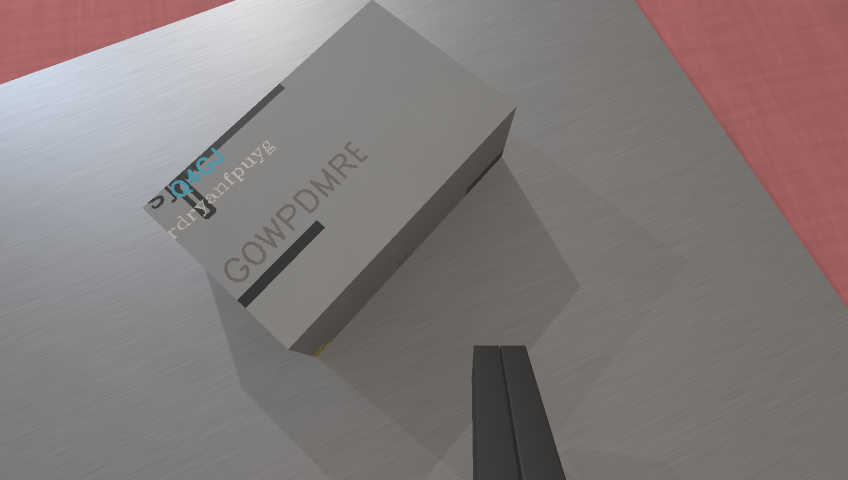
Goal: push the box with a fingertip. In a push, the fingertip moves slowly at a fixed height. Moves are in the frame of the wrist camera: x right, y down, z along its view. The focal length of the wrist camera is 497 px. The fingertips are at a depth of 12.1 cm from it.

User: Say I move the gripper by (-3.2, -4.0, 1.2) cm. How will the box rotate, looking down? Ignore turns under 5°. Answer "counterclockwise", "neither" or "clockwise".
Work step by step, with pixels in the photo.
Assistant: The push goes from (498, 362) to (372, 204).
In the photo, it goes mostly up.
The center of mass is at (344, 179). Projected to the push's height, it's at (342, 173).
The push's line passes through the center of mass.
Pushing up, through the center of mass, slides it with almost no turn.
Answer: neither

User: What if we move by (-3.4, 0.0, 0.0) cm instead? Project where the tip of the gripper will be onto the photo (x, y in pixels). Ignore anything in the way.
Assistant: (359, 362)
